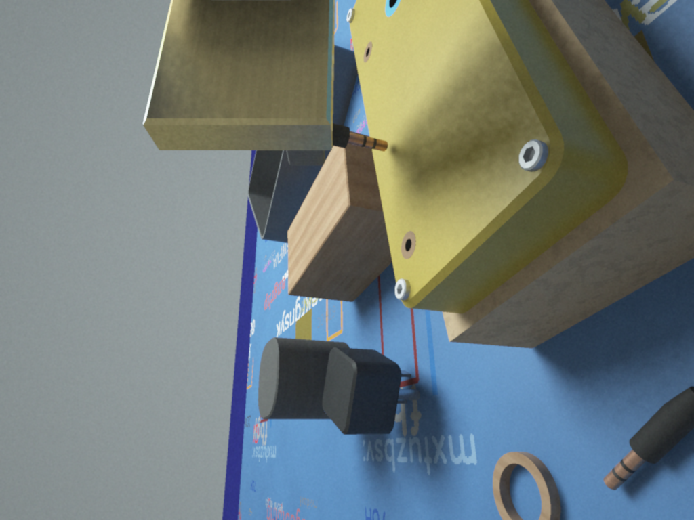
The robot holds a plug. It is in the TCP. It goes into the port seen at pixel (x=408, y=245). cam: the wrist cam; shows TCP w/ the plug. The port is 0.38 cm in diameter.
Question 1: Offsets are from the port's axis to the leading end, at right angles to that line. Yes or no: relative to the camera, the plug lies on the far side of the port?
Yes
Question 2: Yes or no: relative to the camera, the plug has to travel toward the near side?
Yes
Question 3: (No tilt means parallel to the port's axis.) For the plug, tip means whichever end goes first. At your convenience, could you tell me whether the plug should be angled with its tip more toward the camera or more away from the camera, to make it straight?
Away
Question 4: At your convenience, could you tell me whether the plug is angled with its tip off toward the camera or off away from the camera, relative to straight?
Toward
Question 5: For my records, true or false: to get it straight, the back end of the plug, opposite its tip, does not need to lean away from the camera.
True
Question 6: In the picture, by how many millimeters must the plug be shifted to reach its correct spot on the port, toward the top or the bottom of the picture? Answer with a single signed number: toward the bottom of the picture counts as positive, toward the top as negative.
+27.7 mm
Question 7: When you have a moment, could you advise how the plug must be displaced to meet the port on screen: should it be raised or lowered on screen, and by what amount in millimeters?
Lowered, 27.7 mm
